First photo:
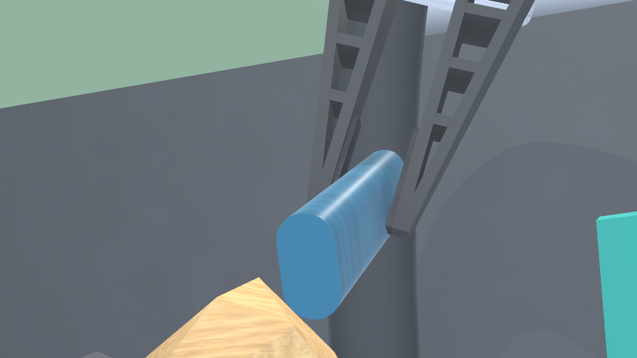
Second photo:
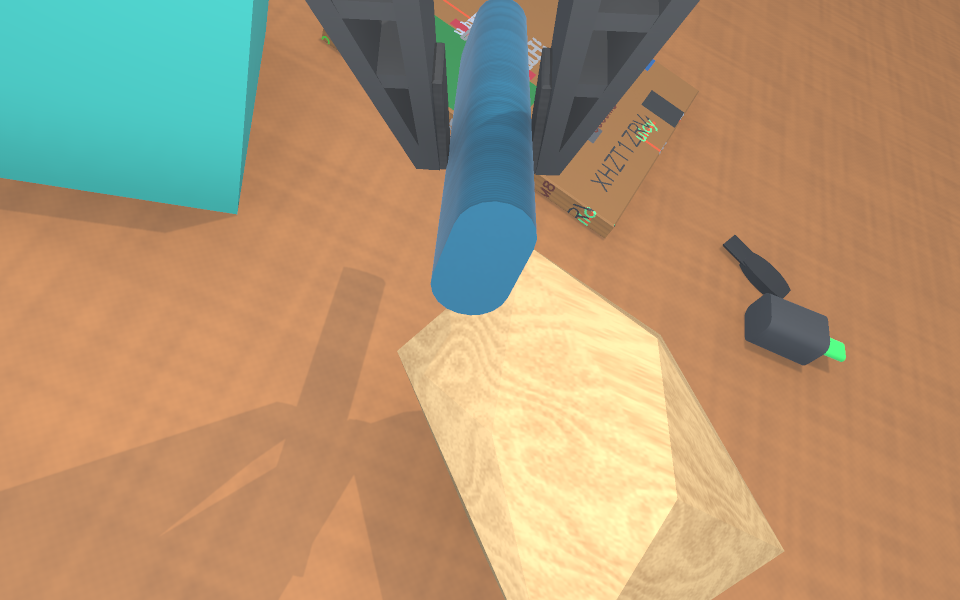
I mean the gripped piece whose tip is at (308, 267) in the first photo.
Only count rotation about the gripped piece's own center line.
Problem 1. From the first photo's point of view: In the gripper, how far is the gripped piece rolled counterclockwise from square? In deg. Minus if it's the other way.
+19
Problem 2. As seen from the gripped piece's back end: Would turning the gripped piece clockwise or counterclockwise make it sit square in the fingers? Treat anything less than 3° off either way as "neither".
Counterclockwise
